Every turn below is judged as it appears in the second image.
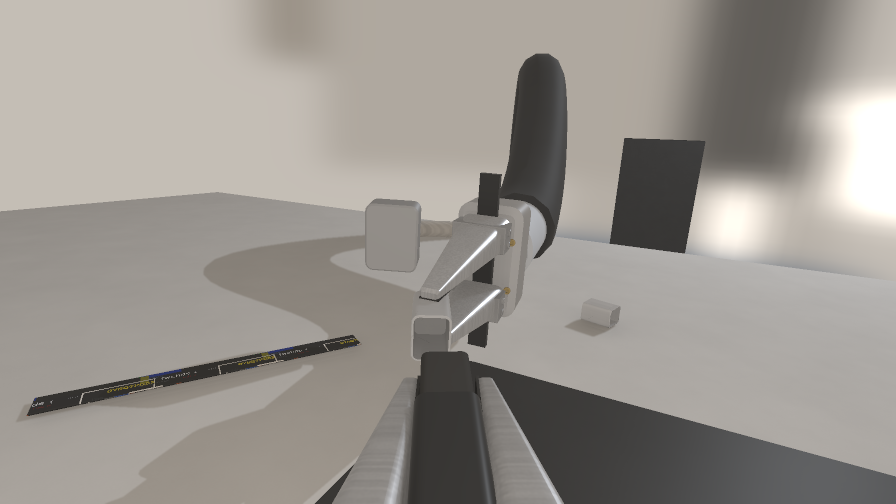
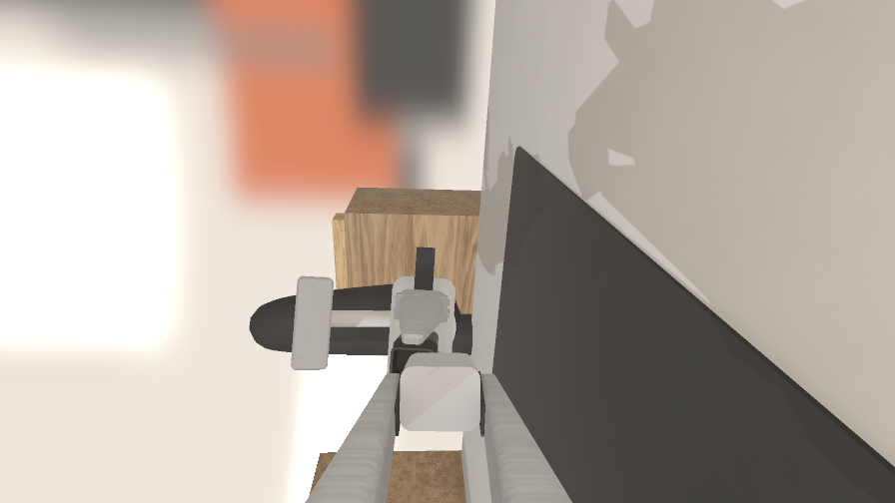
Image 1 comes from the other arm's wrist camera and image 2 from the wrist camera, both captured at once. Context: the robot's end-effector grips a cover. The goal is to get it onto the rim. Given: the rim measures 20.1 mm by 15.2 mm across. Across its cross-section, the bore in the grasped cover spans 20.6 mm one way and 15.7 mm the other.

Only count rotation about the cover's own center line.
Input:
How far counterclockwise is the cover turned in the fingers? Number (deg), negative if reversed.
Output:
0

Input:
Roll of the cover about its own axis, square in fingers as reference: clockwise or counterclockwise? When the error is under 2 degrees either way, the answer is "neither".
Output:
neither
